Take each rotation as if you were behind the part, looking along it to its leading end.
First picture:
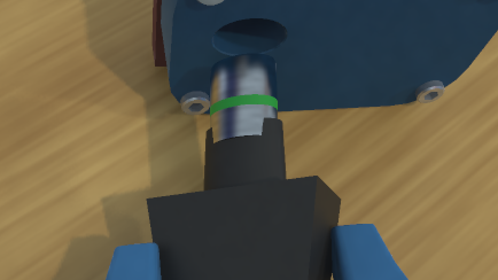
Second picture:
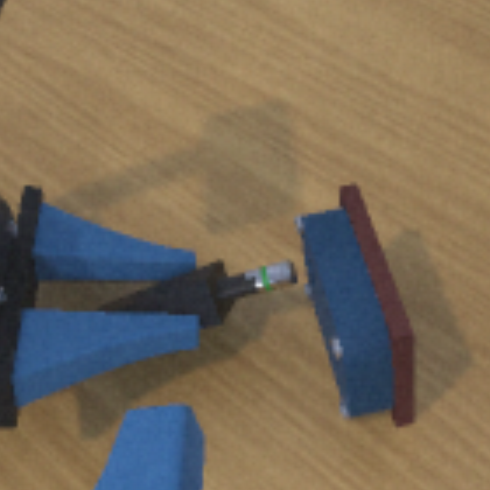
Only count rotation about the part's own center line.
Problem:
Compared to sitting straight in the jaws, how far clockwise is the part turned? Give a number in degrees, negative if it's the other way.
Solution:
-23
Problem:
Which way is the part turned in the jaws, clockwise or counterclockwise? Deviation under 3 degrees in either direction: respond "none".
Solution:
Counterclockwise
